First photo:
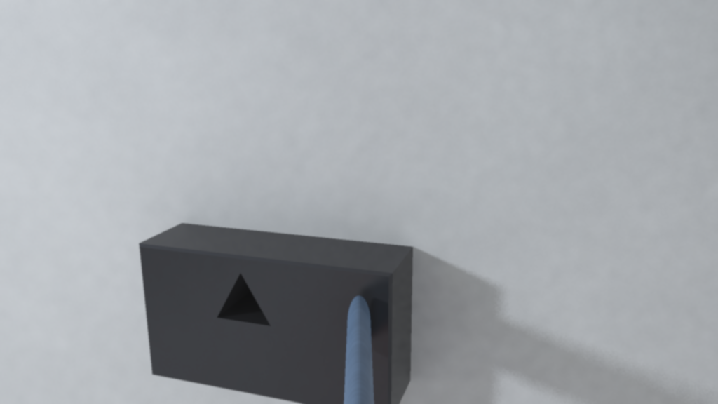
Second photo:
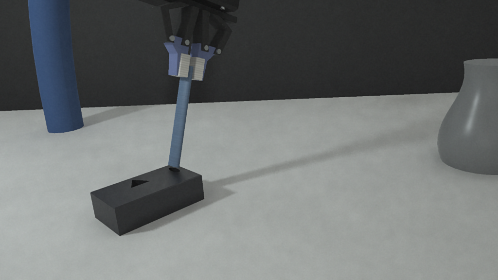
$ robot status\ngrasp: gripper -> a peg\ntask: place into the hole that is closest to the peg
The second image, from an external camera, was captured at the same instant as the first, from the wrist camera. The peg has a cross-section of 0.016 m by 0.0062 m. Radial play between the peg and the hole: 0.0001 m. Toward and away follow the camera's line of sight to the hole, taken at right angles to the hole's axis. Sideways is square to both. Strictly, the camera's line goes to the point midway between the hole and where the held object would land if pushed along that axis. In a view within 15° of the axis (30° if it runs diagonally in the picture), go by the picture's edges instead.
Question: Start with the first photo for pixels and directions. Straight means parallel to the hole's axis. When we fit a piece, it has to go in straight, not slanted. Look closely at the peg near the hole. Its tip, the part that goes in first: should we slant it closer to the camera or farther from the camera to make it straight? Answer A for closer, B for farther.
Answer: A
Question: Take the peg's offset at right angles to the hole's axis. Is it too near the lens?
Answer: Yes
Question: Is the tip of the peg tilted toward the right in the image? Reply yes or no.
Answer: no
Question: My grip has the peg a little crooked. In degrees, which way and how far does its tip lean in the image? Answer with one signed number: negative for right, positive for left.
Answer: 15°
